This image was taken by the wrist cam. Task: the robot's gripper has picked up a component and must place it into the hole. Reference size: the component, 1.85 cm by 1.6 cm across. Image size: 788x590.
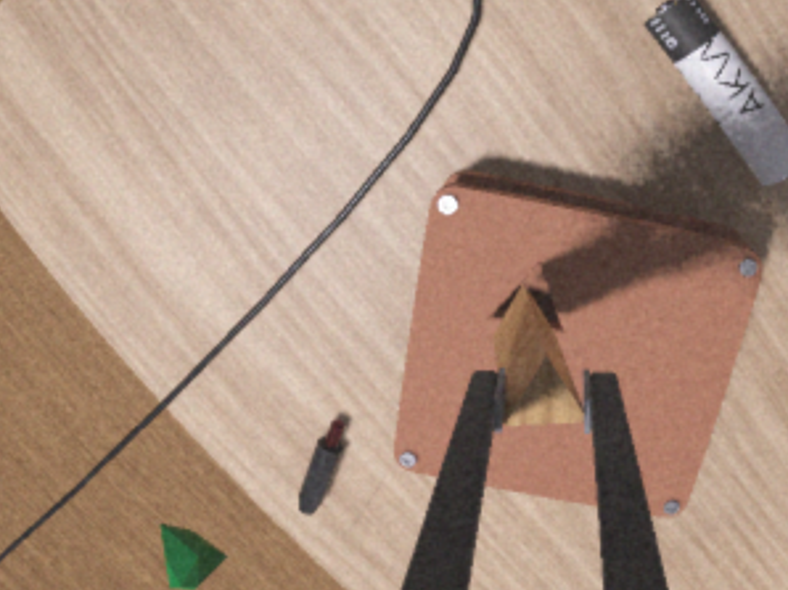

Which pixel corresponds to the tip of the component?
(523, 318)
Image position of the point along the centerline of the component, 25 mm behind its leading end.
(531, 345)
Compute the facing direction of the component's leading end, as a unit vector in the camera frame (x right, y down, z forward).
[-0.10, -0.34, 0.94]
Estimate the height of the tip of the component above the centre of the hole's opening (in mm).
13.5
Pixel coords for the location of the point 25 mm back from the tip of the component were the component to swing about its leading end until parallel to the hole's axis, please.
(519, 351)
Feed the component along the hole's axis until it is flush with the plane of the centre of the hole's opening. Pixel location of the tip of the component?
(525, 302)
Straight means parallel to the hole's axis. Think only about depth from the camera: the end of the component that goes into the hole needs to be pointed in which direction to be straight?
Toward the camera
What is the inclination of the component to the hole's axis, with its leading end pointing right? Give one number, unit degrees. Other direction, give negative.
-6.5
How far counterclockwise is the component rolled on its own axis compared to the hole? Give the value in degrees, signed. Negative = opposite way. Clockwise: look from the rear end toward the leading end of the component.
11.8
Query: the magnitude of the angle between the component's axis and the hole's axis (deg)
7.8
